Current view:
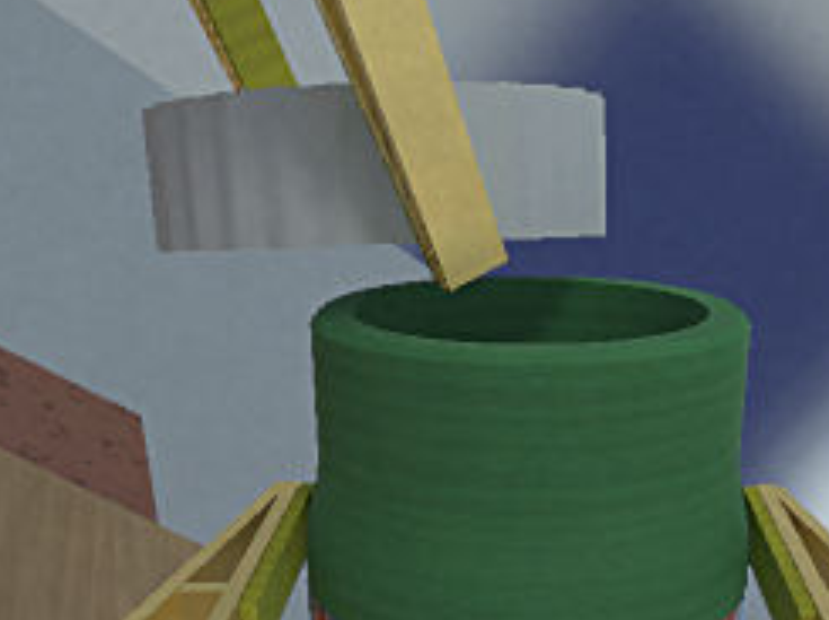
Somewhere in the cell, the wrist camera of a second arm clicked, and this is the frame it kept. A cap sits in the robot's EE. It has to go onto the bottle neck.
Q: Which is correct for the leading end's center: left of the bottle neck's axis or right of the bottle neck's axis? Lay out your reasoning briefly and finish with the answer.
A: Leading end at (384, 243), bottle neck at (529, 307)
Gap along the axis ≈ 4.7 mm
Pushed straight on, it lands at (385, 286)
Its miss has a component of 143.2 px left
Scale that way ≈ 9.31 px/mm
Offset = 143.2 / 9.31 = 15.4 mm
Answer: Left
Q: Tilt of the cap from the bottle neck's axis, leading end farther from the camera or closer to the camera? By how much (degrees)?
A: Closer, 7°
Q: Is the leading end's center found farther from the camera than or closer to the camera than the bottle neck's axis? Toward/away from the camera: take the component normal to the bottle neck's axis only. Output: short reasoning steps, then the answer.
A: Leading end at (384, 243), bottle neck at (529, 307)
Gap along the axis ≈ 4.7 mm
Pushed straight on, it lands at (385, 286)
Its miss has a component of 22.0 px farther from the camera
Scale that way ≈ 1.59 px/mm
Offset = 22.0 / 1.59 = 13.8 mm
Answer: Farther
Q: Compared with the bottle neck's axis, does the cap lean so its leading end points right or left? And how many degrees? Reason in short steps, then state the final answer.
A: Leading end at (384, 243)
10 mm back along its center line: (378, 147)
If it were straight, that would be at (380, 146)
The difference has a component of 3.0 px left
At about 9.26 px/mm, that's 3.0 / 9.26 = 0.3 mm
Its rear end leans asin(0.3 / 10) = 2° that way, so its leading end points right
Answer: Right, 2°
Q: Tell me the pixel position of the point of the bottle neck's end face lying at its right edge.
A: (736, 306)
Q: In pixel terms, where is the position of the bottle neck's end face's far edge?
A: (518, 275)
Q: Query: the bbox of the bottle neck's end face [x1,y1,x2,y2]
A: [319, 275, 741, 351]
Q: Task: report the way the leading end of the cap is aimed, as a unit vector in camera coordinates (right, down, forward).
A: [0.04, 0.96, 0.29]
